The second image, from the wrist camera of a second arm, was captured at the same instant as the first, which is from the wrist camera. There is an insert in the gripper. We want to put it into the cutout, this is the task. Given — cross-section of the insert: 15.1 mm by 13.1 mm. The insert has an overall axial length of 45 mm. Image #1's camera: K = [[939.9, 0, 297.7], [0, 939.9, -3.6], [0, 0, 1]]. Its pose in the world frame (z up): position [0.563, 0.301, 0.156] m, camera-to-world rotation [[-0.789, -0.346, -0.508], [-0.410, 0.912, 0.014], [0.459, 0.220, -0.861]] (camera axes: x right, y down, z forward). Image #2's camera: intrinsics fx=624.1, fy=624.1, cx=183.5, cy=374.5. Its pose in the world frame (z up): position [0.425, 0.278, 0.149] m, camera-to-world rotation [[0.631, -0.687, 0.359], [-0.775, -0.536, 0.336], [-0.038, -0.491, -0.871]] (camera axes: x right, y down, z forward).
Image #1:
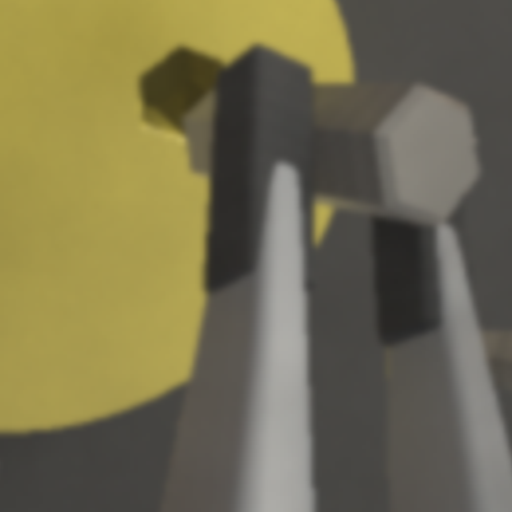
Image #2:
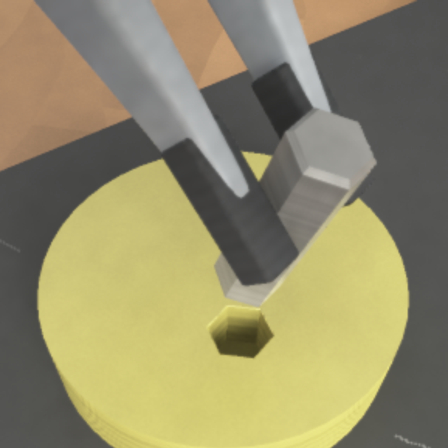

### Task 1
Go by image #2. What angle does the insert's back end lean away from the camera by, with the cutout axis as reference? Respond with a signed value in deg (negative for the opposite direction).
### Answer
-9
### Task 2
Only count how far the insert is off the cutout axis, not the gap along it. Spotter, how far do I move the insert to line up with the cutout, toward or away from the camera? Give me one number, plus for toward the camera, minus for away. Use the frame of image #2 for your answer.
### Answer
+1.0 mm
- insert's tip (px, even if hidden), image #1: (224, 135)
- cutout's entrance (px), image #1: (183, 93)
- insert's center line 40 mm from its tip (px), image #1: (406, 153)
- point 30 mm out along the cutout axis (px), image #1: (263, 162)
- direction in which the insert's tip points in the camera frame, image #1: [-0.55, 0.07, 0.83]
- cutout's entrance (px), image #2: (240, 331)
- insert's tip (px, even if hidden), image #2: (245, 278)
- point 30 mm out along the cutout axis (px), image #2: (246, 248)
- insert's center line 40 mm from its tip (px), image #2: (321, 162)
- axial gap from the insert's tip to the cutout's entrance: 19.3 mm
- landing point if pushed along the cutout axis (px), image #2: (241, 327)
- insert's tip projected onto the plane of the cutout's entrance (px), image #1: (177, 93)
